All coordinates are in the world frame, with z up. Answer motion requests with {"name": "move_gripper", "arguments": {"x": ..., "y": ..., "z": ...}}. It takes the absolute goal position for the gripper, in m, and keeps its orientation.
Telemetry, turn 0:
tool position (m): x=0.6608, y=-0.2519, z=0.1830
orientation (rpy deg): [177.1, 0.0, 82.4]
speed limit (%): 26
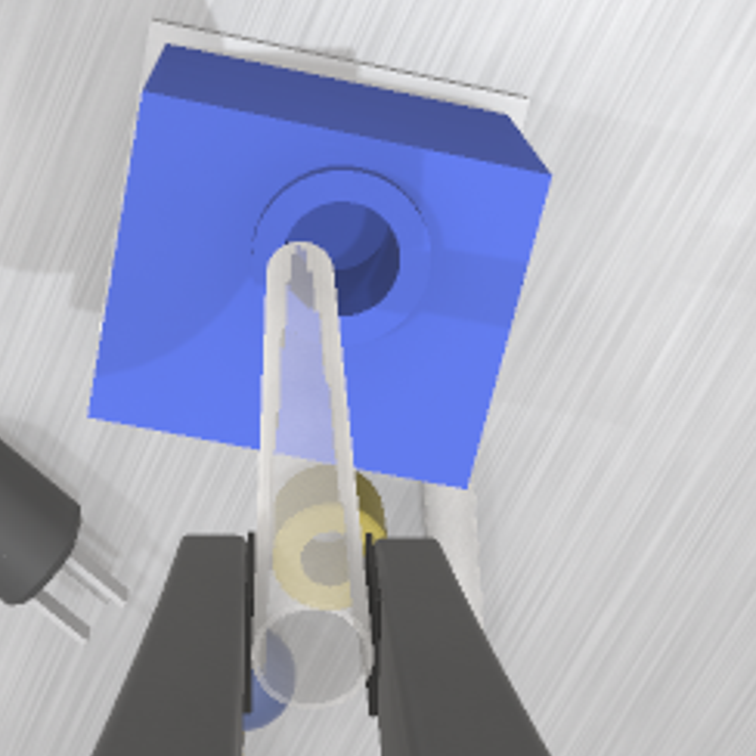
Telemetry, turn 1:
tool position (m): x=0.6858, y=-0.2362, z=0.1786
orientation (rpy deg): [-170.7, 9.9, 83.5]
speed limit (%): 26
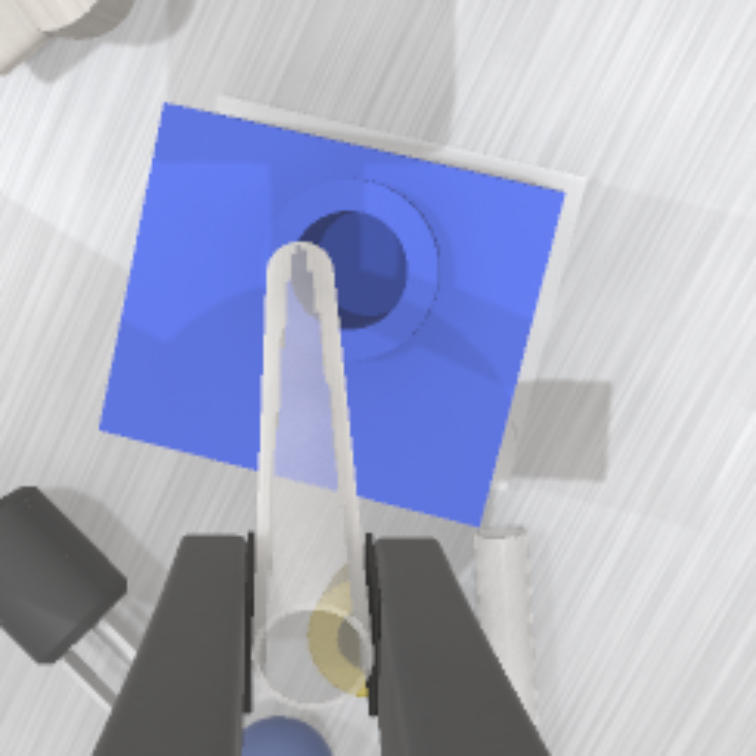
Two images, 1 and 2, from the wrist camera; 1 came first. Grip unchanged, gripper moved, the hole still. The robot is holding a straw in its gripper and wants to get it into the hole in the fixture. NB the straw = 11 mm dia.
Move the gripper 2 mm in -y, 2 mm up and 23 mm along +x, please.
{"name": "move_gripper", "arguments": {"x": 0.7088, "y": -0.2382, "z": 0.1806}}

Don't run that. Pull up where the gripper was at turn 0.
x=0.6608, y=-0.2519, z=0.1830
